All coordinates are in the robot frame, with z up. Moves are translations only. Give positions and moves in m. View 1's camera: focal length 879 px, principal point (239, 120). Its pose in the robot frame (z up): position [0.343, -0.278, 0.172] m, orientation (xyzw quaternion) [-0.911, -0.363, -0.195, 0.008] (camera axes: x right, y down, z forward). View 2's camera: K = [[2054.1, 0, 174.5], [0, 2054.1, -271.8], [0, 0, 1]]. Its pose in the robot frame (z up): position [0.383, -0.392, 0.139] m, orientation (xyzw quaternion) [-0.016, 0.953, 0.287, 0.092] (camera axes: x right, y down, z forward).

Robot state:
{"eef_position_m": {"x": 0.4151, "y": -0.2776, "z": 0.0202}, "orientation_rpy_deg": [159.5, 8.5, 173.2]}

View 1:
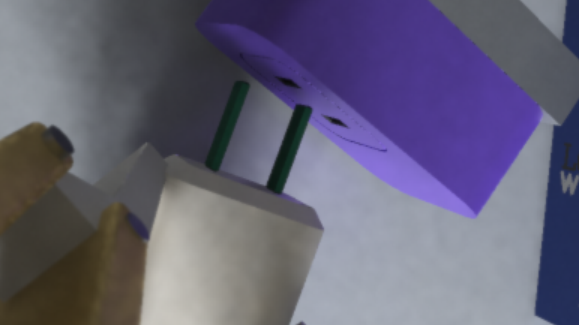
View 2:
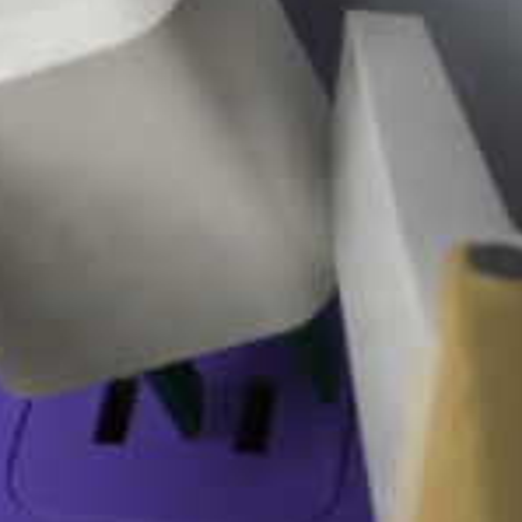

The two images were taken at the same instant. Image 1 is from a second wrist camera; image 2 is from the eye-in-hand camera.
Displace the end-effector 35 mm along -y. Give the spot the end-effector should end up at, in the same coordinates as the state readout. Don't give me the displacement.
{"x": 0.4151, "y": -0.3126, "z": 0.0202}
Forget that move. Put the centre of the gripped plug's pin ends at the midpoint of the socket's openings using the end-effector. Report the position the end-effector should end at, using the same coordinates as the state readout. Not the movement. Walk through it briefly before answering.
Now at {"x": 0.4151, "y": -0.2776, "z": 0.0202}
Move by {"x": 0.0070, "y": 0.0042, "z": -0.0005}
x: 0.4151 + 0.0070 = 0.4221
y: -0.2776 + 0.0042 = -0.2734
z: 0.0202 - 0.0005 = 0.0197
Answer: {"x": 0.4221, "y": -0.2734, "z": 0.0197}
